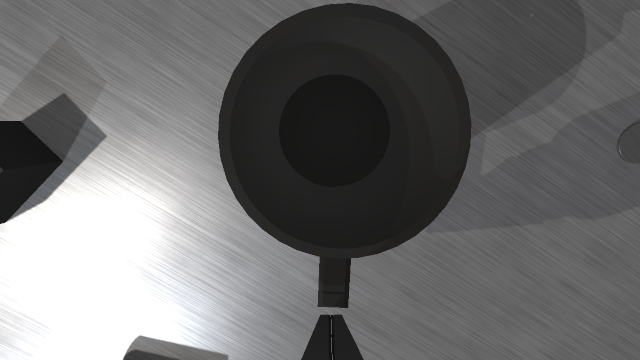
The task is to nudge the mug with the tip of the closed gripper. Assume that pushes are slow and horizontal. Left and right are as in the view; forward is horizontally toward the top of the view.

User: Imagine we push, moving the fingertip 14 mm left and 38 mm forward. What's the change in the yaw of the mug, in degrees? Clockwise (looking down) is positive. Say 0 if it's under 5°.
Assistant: 11
